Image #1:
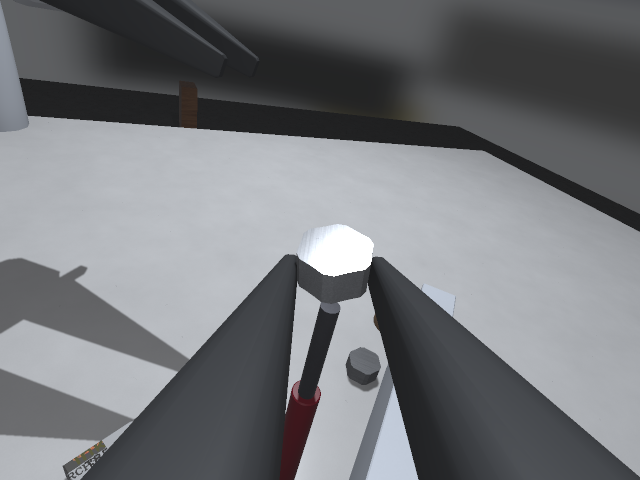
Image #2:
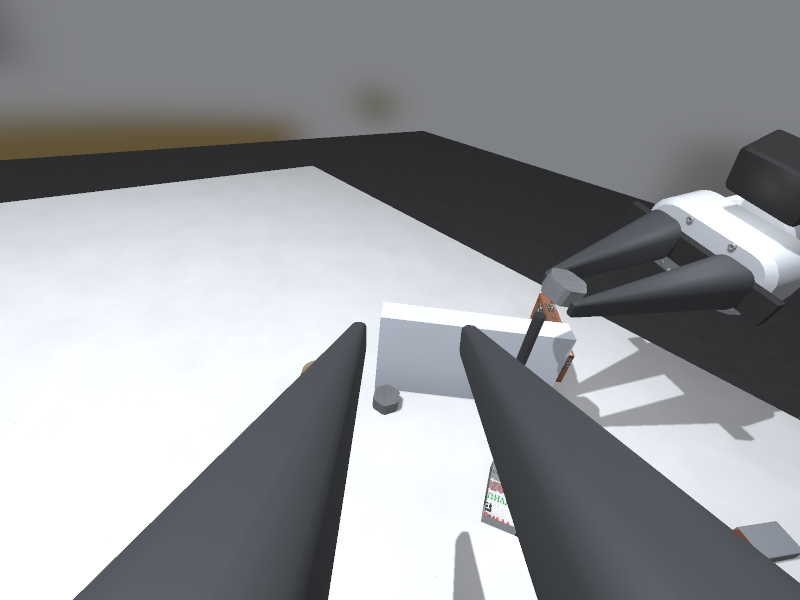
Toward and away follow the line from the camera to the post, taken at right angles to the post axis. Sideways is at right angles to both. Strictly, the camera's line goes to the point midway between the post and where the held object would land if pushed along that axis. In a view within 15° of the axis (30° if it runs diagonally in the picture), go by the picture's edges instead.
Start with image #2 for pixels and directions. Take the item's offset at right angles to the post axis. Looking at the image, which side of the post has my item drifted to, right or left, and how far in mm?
Right, 5.6 mm
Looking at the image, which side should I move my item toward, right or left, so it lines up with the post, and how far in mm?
Left, 5.6 mm
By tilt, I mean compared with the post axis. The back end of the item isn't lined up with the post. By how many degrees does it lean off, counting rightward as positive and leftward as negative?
+12°
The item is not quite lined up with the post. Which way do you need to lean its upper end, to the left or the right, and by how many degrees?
To the left, 12°
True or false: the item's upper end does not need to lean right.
true
